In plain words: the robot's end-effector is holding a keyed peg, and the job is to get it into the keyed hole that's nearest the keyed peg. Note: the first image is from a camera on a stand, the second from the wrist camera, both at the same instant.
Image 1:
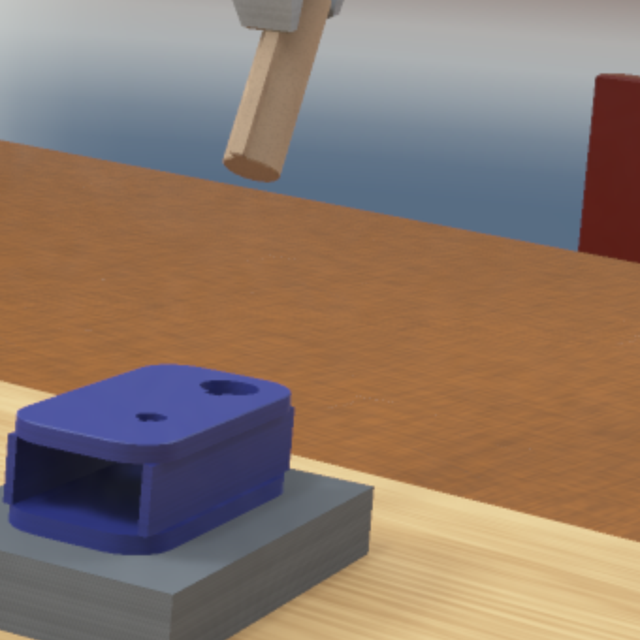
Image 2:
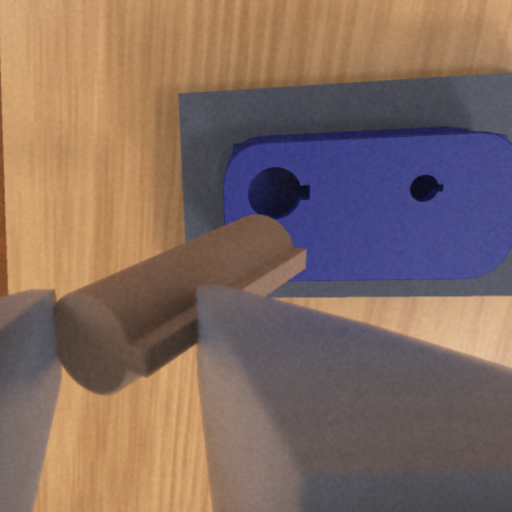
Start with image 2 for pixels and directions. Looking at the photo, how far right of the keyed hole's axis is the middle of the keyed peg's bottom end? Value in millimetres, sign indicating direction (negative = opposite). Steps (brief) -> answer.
Tip at (260, 250), keyed hole at (274, 193)
Gap along the axis ≈ 66.2 mm
Pushed straight in, it lands at (255, 200)
Its miss has a component of 18.7 px left
Scale that way ≈ 2.87 px/mm
Offset = 18.7 / 2.87 = 6.5 mm
So: -6.5
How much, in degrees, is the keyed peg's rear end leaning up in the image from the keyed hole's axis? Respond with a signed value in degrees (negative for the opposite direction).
-2
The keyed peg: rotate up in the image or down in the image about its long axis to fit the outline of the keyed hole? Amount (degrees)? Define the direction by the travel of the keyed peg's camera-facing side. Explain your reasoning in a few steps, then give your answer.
Across its tip, its midline runs from (259, 282) to (261, 216)
Matched to the keyed hole, that would run from (260, 282) to (260, 216)
So it's rolled about 2° down in the image
So: up, 2 deg
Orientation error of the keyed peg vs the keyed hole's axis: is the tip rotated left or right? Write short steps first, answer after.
Tip at (260, 250)
50 mm back along its center line: (129, 322)
If it were straight, that would be at (268, 333)
The difference has a component of 141.8 px left
At about 5.9 px/mm, that's 141.8 / 5.9 = 24.0 mm
Its rear end leans asin(24.0 / 50) = 29° that way, so its tip points right
So: right
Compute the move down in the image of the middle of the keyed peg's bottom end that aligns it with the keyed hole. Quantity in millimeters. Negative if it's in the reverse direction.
-2.6
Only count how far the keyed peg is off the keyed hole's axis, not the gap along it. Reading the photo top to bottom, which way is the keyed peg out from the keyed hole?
Toward the bottom
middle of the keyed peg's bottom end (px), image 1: (250, 170)
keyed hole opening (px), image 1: (229, 387)
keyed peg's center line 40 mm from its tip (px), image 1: (285, 53)
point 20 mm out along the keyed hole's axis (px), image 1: (235, 323)
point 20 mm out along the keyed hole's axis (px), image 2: (277, 204)
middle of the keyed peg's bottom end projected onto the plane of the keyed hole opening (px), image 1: (233, 382)
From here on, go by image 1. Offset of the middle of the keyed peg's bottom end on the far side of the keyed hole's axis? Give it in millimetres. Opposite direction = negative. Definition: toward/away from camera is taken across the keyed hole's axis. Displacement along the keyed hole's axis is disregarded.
6.9
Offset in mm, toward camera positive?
-6.9 mm
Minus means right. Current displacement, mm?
-0.9 mm
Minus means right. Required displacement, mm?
0.9 mm
